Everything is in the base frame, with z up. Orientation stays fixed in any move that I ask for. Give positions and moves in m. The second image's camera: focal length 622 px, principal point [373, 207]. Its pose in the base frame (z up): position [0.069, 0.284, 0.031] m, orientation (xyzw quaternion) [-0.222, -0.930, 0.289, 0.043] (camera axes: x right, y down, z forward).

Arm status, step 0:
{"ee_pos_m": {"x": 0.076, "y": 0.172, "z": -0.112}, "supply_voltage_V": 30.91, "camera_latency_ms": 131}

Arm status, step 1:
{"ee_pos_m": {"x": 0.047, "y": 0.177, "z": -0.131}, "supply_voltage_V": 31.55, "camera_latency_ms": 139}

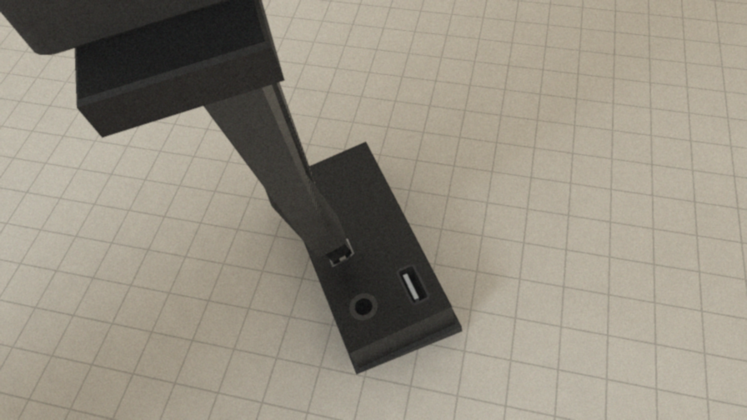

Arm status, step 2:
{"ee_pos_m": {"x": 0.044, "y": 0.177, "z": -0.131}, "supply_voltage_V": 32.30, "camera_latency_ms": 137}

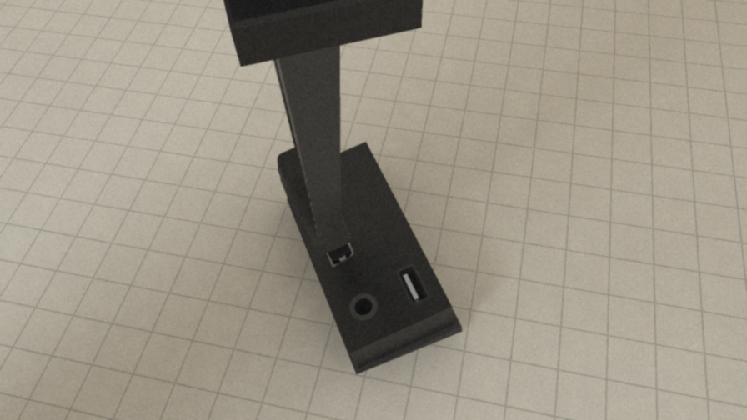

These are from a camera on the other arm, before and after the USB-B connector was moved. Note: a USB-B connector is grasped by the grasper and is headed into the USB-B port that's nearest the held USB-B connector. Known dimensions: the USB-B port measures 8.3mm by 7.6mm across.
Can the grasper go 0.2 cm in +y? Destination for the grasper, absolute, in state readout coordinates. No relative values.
{"x": 0.044, "y": 0.179, "z": -0.131}
